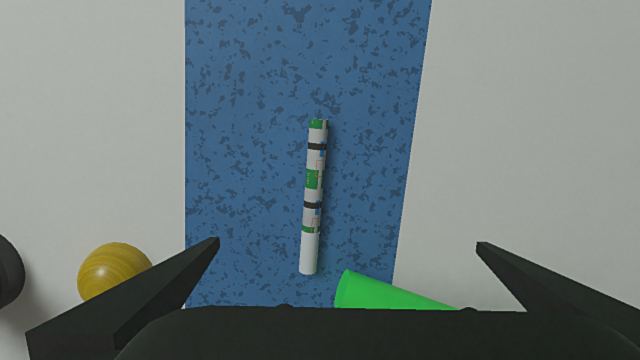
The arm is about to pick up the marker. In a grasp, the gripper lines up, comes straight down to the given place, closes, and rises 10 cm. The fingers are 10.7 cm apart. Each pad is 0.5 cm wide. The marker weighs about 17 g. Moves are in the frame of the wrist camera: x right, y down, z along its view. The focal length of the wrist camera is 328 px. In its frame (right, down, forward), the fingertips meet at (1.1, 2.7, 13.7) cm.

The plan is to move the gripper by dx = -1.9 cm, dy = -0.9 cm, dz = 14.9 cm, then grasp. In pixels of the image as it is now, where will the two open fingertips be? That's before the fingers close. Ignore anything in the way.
(250, 199) and (372, 201)

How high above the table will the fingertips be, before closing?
1.5 cm

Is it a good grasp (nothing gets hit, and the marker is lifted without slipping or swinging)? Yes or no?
No
